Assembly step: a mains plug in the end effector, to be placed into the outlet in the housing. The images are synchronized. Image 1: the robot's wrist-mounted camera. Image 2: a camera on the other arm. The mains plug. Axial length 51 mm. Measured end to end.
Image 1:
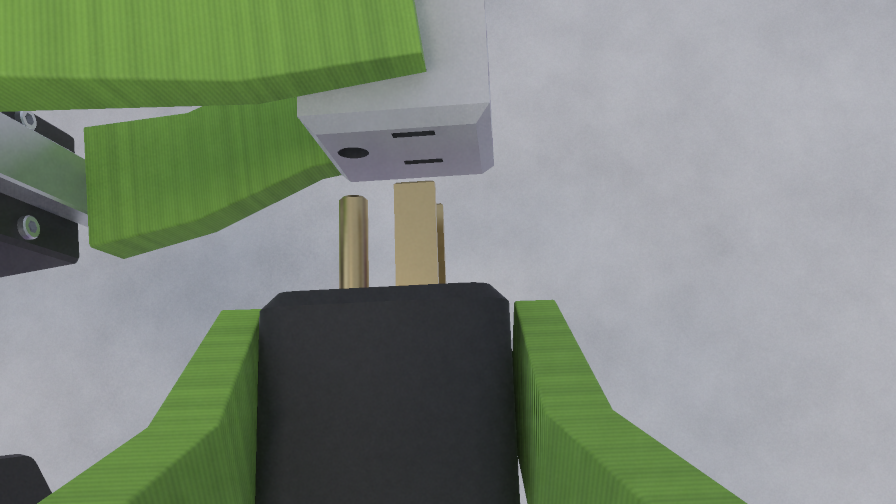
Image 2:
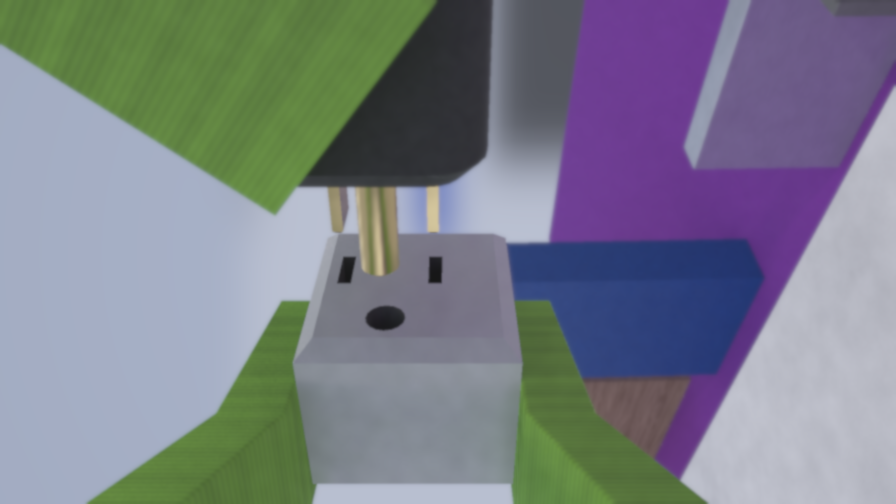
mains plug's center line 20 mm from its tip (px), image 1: (391, 318)
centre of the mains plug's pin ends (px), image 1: (388, 195)
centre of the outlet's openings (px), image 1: (388, 150)
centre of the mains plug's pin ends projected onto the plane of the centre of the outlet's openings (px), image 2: (387, 290)
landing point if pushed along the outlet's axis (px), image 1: (388, 150)
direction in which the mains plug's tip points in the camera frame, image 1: [-0.04, -0.98, 0.21]
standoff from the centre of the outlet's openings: 7.9 mm
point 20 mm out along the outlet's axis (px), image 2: (380, 157)
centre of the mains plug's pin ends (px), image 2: (384, 242)
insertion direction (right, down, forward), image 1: [-0.04, -0.98, 0.21]
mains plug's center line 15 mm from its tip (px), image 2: (377, 135)
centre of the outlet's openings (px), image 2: (388, 290)
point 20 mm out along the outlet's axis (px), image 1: (390, 268)
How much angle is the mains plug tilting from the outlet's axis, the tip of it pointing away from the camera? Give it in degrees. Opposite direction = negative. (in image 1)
0
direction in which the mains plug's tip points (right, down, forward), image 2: [0.00, 0.84, 0.55]
